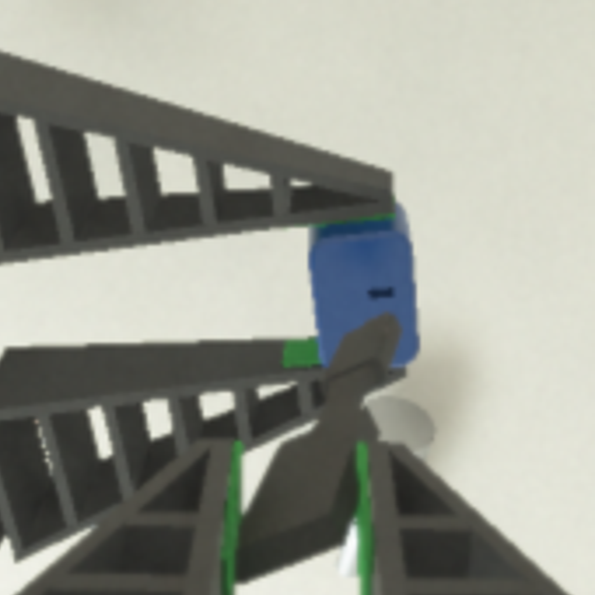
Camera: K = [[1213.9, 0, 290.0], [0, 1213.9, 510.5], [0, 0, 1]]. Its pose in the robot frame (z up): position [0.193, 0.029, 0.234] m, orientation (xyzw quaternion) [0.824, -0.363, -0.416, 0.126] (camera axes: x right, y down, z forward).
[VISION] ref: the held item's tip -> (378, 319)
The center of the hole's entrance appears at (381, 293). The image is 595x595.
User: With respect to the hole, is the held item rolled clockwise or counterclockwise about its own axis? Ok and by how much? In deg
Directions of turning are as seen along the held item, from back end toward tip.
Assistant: Unclear from this view: somewhere between 4 deg counterclockwise and 40 deg counterclockwise. I'd look again from closer, or from another side.
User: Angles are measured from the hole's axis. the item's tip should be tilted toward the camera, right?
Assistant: yes
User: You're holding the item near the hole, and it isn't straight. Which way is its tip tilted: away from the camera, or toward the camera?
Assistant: away
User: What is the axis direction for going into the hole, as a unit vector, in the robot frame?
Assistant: [-0.35, 0.47, -0.81]
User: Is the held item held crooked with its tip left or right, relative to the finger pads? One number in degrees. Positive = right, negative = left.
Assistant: +9
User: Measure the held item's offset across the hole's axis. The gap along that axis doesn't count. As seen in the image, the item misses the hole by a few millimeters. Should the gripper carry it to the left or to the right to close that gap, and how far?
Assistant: To the right, 1.0 mm
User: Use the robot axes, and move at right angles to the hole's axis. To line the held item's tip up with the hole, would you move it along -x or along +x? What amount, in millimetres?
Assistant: 0.1 mm -x
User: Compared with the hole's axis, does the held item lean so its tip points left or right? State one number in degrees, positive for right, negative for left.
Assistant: +8
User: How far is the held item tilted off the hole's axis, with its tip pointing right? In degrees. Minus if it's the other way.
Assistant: +8
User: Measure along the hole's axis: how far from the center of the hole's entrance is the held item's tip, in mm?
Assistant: 12.2 mm
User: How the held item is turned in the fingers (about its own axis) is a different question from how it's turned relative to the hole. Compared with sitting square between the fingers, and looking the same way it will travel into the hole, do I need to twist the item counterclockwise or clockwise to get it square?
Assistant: clockwise
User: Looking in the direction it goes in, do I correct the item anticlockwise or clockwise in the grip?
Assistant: clockwise
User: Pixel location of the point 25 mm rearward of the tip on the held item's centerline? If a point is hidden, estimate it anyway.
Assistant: (359, 365)
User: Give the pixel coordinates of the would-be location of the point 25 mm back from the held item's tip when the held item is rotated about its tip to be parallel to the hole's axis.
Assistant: (385, 392)
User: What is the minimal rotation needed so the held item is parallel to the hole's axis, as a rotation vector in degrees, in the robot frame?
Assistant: [12, -2, -6]
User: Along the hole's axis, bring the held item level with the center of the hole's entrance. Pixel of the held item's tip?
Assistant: (375, 289)
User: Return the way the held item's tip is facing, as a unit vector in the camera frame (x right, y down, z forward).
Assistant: [0.18, -0.41, 0.89]
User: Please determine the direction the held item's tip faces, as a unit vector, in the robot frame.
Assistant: [-0.42, 0.25, -0.87]
